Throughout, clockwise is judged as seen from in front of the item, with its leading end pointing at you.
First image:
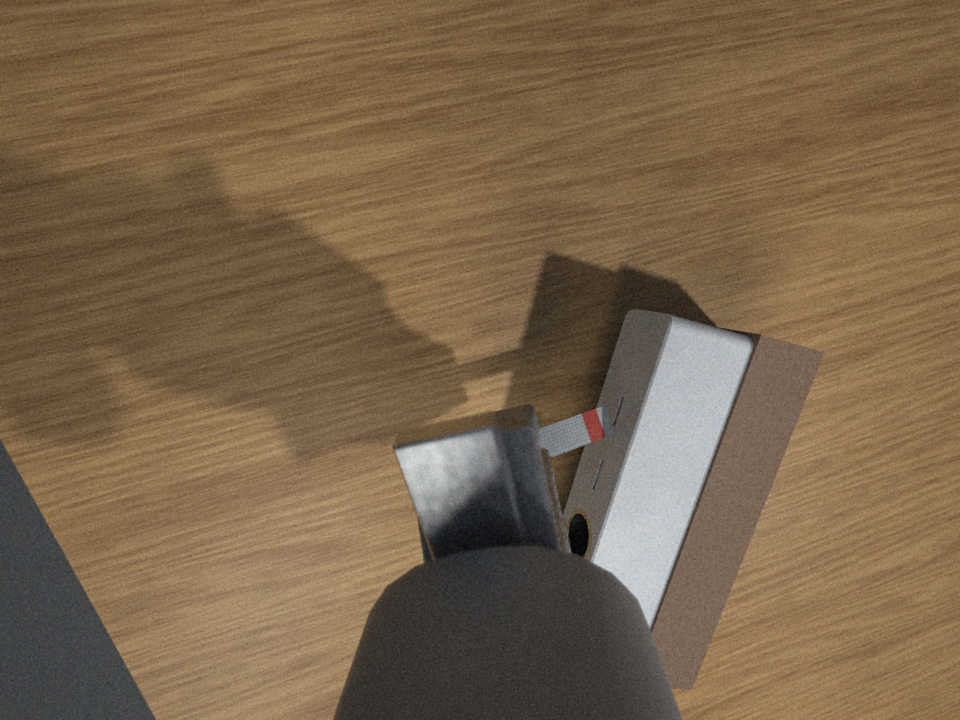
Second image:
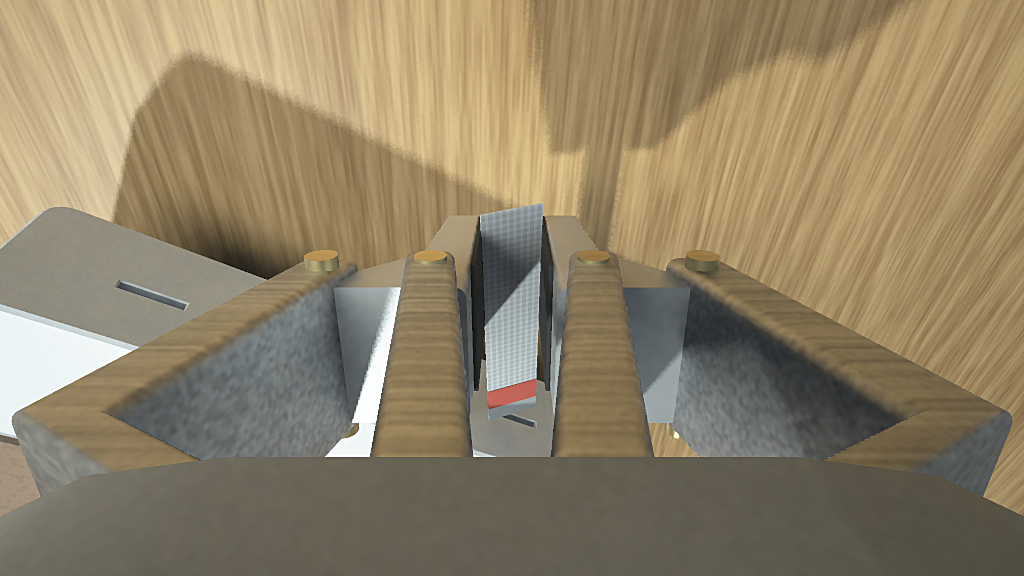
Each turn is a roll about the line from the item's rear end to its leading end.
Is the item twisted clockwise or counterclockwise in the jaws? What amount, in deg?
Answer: Clockwise, 20 degrees

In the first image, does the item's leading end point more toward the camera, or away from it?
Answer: Away

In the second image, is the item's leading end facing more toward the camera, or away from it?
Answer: Away
